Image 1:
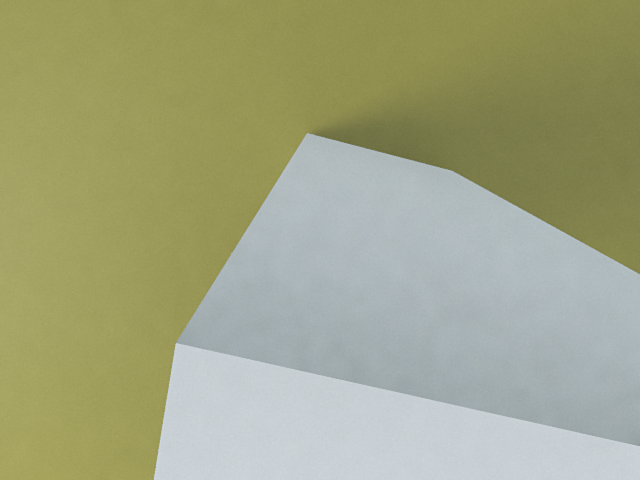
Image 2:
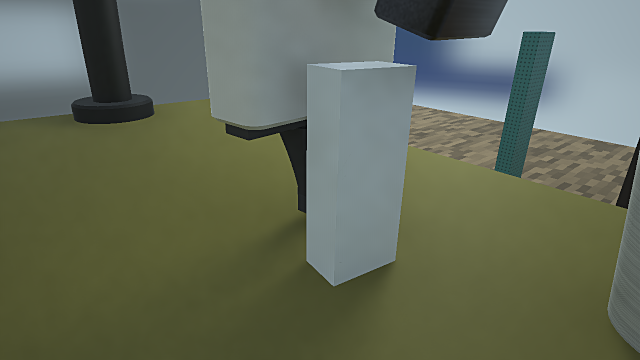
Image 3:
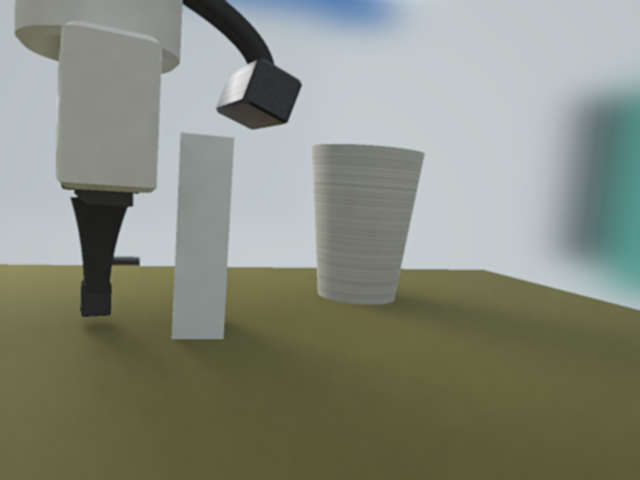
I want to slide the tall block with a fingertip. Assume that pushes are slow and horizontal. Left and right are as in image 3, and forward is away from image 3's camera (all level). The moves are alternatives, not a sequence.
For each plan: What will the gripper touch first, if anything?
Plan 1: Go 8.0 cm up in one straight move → Nothing
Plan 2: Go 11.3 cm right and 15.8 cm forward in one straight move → The tall block
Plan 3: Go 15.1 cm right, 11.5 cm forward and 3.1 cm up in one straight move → The tall block
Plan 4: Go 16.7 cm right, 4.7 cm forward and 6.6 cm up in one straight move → The tall block
